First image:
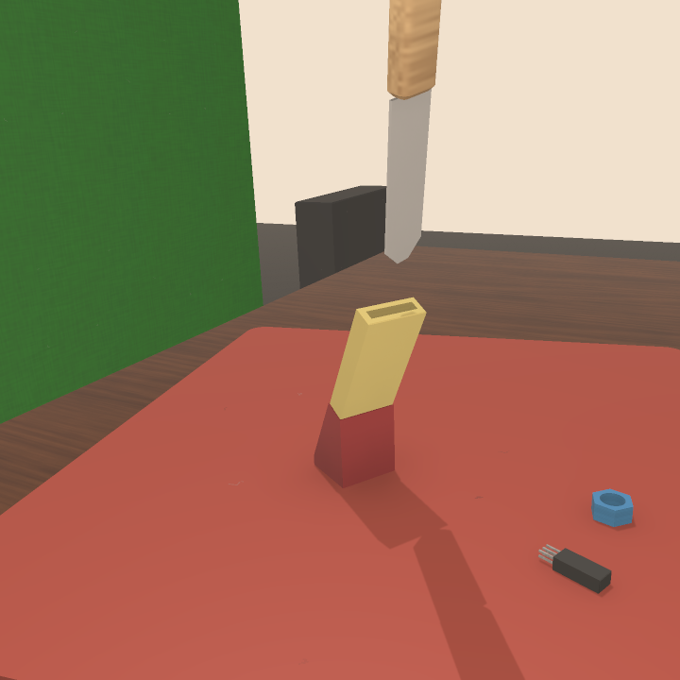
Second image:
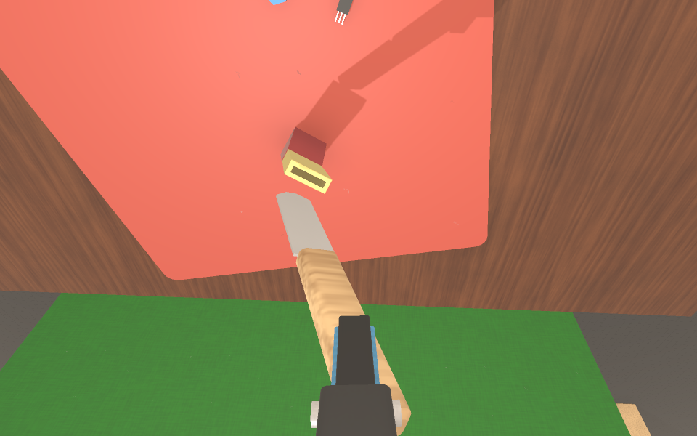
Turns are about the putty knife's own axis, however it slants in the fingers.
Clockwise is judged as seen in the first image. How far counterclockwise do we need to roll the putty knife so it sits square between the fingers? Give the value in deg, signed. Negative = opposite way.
17
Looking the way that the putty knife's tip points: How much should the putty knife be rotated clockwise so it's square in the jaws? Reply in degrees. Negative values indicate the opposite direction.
-17
